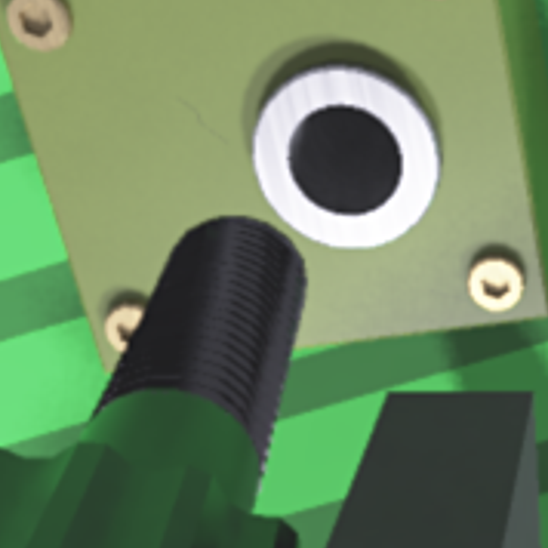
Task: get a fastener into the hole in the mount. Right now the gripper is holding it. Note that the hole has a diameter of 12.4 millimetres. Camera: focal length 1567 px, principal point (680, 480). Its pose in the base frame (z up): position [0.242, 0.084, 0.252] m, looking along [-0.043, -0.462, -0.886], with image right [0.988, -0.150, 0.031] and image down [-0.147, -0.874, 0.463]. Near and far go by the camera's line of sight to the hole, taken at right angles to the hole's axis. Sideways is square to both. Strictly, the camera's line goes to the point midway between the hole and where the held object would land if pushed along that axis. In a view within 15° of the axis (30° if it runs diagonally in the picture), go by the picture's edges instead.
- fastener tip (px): (239, 278)
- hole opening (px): (345, 161)
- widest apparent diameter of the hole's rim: 120 px
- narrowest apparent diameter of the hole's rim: 109 px
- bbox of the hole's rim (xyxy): [287, 103, 403, 217]
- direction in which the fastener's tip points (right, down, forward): [-0.13, -0.45, 0.88]
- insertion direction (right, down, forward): [-0.03, -0.46, 0.89]
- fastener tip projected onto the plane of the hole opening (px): (313, 159)

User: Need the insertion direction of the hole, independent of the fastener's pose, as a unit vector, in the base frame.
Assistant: [0.00, 0.00, -1.00]

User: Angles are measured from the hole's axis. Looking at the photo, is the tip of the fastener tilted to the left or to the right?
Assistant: To the left.

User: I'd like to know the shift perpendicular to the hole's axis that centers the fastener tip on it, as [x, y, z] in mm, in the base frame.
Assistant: [3.3, -0.8, 0.0]

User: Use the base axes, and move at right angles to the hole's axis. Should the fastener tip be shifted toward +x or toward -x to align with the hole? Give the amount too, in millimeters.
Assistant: +x, 3 mm

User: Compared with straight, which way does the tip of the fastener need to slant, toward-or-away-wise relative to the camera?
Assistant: Toward the camera

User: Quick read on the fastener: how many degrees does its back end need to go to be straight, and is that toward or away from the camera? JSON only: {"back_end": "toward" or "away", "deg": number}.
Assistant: {"back_end": "away", "deg": 3}

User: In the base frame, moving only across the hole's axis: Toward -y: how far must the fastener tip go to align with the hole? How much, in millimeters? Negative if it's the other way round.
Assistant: 1
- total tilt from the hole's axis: 5°
